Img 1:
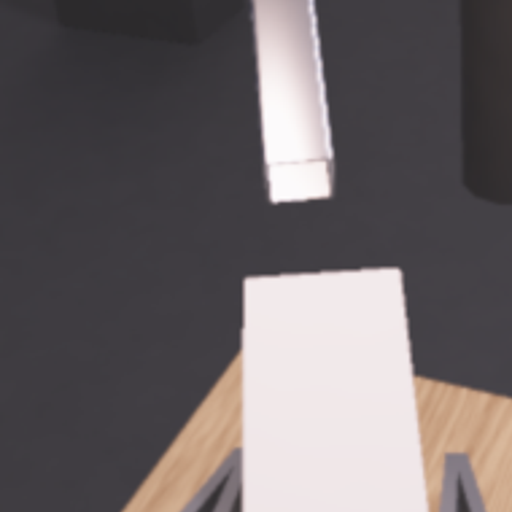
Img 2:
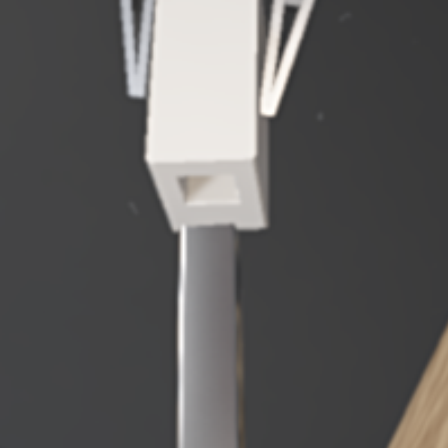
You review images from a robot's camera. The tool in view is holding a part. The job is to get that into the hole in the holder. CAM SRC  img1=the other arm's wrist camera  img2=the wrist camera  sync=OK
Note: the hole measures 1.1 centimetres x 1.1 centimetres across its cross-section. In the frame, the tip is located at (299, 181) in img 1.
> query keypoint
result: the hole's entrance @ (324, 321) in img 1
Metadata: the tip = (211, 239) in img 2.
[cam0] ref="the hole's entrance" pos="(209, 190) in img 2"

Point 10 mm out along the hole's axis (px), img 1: (321, 265)
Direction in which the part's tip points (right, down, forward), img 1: [0.14, 0.79, -0.60]
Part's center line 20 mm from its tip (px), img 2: (211, 337)
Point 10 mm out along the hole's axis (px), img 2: (208, 234)
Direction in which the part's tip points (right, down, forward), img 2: [-0.03, -0.89, 0.45]
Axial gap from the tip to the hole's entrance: 16.9 mm
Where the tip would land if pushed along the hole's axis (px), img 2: (213, 159)
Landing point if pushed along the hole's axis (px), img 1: (304, 274)
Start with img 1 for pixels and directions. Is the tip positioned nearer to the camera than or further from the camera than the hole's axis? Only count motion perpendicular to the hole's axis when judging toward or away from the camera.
Nearer
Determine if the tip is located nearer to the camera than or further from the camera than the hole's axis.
Nearer
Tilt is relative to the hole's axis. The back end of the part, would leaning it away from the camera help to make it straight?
Yes
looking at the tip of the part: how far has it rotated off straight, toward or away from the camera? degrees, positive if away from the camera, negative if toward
+5°
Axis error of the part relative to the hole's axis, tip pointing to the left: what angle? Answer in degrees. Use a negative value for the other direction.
-2
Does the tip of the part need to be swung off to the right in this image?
No.
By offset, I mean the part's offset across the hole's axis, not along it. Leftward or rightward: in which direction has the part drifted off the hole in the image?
Leftward
